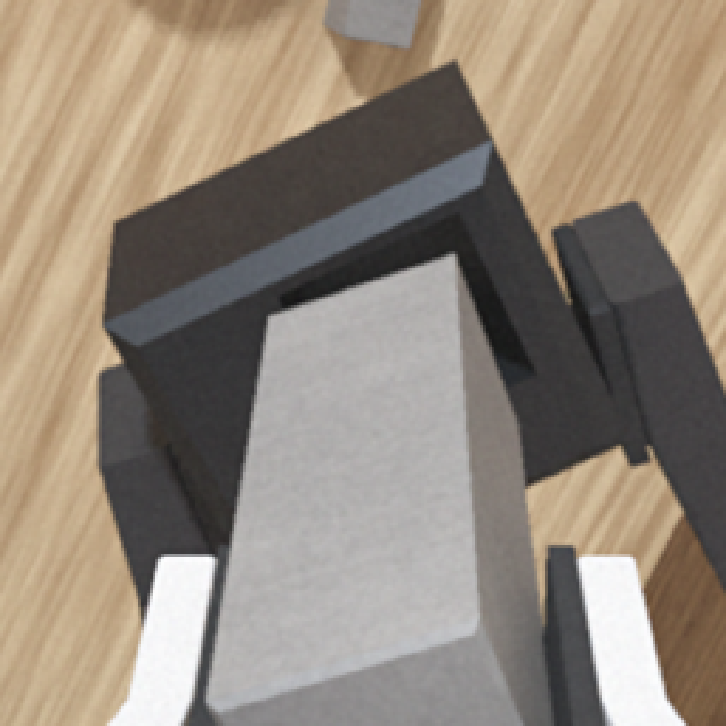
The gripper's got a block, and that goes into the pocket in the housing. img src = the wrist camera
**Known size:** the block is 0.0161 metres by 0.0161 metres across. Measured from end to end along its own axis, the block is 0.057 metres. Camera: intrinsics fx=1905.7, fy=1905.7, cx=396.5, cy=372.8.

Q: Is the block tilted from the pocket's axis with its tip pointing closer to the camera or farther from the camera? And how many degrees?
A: farther, 2 deg
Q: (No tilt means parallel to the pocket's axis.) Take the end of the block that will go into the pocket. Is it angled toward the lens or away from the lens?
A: Away from the lens
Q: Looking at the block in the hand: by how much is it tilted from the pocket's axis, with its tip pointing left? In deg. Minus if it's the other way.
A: -5
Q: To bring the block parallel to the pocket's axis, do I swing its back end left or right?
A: right
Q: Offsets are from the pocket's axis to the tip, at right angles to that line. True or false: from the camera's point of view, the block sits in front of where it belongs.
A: True
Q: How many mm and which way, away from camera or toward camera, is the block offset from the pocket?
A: 4.9 mm toward the camera.
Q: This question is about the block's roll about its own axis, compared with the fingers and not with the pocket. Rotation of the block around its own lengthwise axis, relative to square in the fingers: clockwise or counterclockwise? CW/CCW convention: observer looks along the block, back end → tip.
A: counterclockwise
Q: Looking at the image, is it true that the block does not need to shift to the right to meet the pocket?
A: No
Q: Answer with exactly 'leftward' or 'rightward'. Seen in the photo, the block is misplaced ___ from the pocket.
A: leftward
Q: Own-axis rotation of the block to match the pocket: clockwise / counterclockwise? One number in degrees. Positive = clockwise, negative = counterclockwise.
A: -5
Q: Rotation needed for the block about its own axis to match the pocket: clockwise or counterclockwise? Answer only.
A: counterclockwise
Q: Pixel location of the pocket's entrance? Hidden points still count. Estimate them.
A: (409, 336)
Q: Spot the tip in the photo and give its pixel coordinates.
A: (394, 367)
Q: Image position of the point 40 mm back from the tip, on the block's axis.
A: (392, 622)
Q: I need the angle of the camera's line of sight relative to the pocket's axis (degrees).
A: 24 deg
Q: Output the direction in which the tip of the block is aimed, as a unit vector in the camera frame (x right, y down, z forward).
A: [0.00, -0.41, 0.91]
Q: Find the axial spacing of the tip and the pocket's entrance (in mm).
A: 16.3 mm
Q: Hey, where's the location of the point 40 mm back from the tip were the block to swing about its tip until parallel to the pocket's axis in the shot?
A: (450, 625)
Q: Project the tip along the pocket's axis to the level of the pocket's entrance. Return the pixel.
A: (378, 293)
